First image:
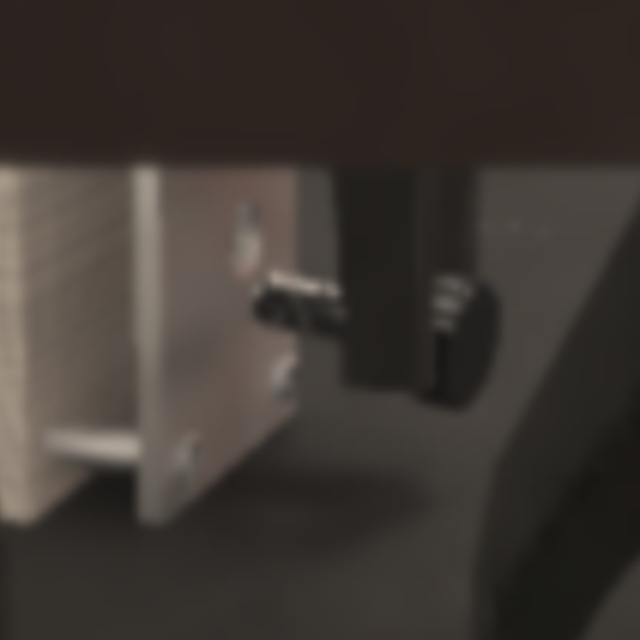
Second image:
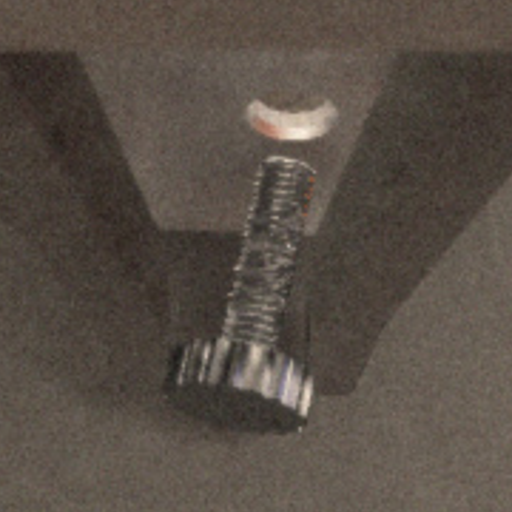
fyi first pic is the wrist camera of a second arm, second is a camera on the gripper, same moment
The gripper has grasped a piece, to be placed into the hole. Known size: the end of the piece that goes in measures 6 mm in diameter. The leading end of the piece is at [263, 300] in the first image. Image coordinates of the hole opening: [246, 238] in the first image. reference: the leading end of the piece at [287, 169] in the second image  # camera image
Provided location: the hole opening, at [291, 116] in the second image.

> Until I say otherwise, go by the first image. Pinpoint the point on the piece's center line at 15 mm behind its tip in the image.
[382, 326]

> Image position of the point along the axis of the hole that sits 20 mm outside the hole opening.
[418, 254]

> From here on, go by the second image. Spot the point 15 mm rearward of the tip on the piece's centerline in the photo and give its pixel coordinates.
[257, 304]

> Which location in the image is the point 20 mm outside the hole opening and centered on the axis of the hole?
[284, 301]

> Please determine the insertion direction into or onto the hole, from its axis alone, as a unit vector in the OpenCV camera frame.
[0.05, -0.92, 0.38]

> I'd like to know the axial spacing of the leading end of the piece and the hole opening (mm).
2.1

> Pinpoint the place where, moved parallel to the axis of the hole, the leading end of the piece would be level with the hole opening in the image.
[288, 151]

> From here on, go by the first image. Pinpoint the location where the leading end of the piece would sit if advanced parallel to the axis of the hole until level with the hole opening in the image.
[246, 298]

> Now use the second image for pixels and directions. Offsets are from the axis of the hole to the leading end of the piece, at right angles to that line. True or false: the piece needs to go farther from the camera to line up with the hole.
False

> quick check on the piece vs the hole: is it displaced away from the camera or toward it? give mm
away from the camera, 6.8 mm

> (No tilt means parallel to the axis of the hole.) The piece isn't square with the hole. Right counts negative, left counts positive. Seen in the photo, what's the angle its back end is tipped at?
9°

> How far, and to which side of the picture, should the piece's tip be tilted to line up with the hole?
9° to the left

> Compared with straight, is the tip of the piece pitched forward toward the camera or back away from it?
The tip is pitched forward toward the camera.

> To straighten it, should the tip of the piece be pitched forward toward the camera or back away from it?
The tip should be pitched back away from the camera.
